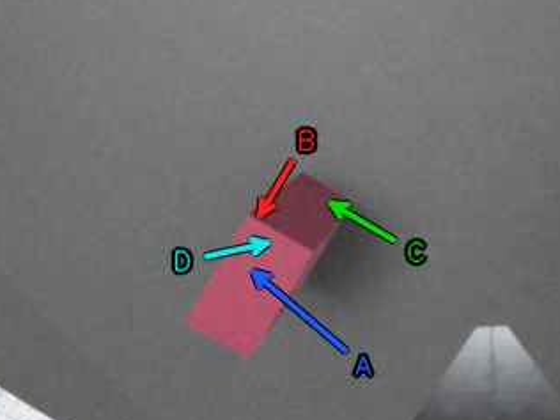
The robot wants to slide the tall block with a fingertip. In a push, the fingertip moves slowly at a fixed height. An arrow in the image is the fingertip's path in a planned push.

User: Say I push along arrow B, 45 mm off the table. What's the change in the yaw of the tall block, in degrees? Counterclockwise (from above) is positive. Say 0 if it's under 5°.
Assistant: 20
